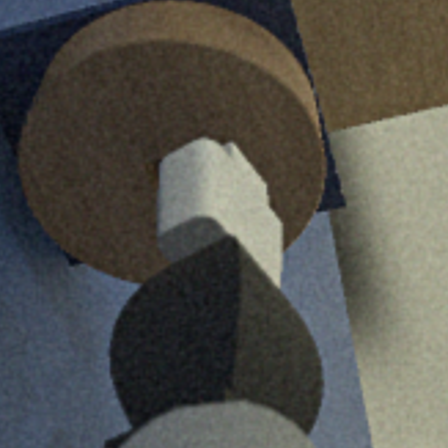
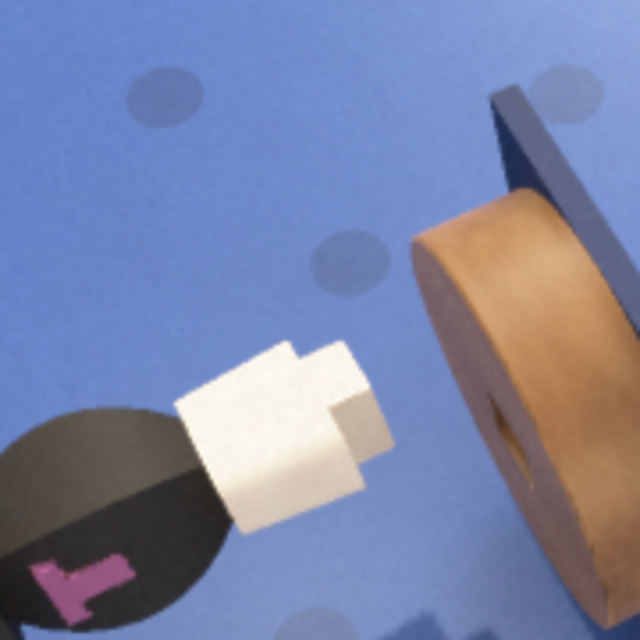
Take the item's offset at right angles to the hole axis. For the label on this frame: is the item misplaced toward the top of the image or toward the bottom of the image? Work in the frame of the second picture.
Top
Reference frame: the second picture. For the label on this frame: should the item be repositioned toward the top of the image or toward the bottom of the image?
Bottom
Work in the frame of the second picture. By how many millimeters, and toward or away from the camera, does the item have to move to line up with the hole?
5.2 mm away from the camera.
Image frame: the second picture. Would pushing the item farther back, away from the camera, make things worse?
No
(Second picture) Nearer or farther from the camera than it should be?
nearer
